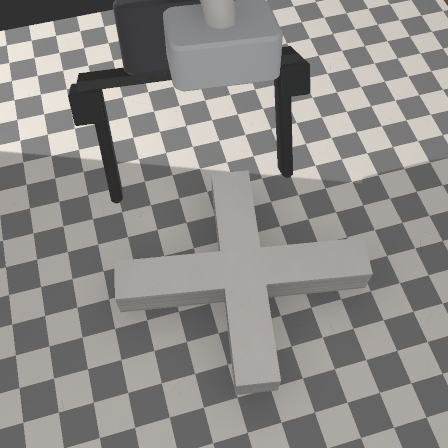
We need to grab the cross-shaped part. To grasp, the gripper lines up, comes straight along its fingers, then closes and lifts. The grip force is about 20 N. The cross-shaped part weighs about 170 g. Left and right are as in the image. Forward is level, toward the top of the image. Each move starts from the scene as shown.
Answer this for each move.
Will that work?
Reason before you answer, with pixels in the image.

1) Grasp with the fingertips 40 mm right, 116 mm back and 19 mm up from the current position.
Open fingertips: [173, 362] and [364, 328]
Their height above the table: 59 mm
Way in: clear.
Between the pads: nothing. They close 35 mm short of it.
Answer: No

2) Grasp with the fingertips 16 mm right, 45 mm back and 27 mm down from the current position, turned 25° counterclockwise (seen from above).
Open fingertips: [158, 306] and [287, 223]
Their height above the table: 12 mm
Way in: a finger hits the cross-shaped part at [139, 285].
Answer: No

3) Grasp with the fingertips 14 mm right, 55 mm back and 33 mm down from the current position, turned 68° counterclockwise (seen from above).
Open fingertips: [205, 356] and [237, 213]
Their height above the table: 7 mm
Way in: a finger hits the cross-shaped part at [213, 190].
Answer: No
